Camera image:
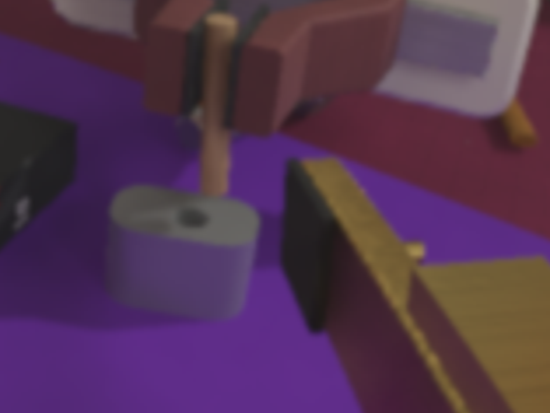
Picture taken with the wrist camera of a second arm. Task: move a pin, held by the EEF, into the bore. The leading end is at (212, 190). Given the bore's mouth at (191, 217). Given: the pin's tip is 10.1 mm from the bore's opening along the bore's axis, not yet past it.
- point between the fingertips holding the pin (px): (210, 81)
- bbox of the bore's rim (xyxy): [172, 207, 209, 228]
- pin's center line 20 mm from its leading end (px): (216, 118)
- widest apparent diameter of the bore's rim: 37 px
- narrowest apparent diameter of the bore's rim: 20 px
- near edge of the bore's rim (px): (189, 227)
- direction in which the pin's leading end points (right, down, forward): [0.03, 0.89, 0.45]
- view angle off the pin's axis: 62°
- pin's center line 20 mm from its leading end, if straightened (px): (222, 120)
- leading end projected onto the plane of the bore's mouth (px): (208, 223)
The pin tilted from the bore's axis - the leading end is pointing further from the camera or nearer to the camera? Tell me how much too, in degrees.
nearer, 3°
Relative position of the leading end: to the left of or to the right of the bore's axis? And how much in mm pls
right, 5 mm
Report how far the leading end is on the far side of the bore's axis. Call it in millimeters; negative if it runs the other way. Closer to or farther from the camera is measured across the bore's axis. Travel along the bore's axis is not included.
-2
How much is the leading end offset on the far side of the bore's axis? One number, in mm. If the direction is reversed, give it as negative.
-2
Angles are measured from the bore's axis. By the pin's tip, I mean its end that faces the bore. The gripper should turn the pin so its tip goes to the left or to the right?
So the tip goes to the left.
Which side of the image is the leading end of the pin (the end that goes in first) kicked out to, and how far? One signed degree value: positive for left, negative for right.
-4°
